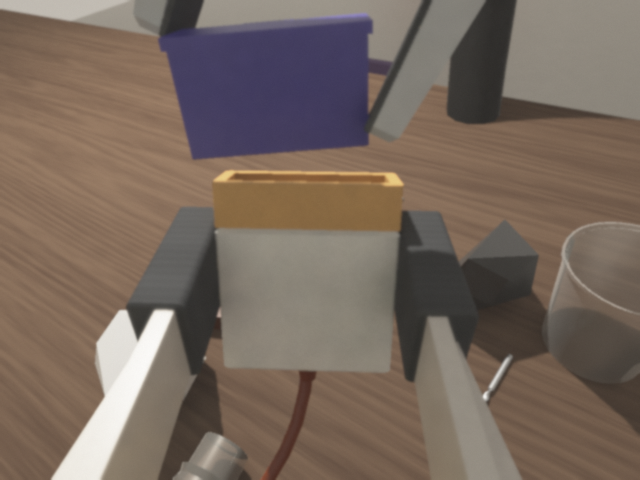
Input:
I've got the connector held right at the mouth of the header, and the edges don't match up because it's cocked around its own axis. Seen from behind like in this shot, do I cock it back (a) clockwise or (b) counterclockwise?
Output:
a

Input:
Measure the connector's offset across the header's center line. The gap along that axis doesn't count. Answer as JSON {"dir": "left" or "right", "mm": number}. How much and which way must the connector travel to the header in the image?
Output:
{"dir": "right", "mm": 6}

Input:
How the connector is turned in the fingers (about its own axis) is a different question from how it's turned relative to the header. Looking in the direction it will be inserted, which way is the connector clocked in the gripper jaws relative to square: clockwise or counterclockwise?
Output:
Counterclockwise

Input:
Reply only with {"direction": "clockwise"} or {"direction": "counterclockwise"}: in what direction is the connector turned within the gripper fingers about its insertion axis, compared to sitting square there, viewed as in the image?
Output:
{"direction": "counterclockwise"}

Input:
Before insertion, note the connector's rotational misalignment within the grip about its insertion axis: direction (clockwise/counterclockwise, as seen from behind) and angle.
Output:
Counterclockwise, 14°

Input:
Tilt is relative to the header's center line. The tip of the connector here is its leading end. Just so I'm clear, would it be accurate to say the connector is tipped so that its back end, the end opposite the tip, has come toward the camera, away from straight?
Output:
Yes

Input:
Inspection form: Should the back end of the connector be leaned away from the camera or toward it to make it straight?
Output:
The back end should be leaned 15° away from the camera.

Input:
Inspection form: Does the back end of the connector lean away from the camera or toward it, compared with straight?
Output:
The back end leans 15° toward the camera.

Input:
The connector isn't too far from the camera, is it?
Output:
No, it isn't.

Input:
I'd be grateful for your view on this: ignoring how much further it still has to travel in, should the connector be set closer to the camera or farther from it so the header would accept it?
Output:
farther

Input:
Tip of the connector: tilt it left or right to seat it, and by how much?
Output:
Left by 5°

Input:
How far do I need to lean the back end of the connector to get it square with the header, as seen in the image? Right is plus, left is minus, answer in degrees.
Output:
5°
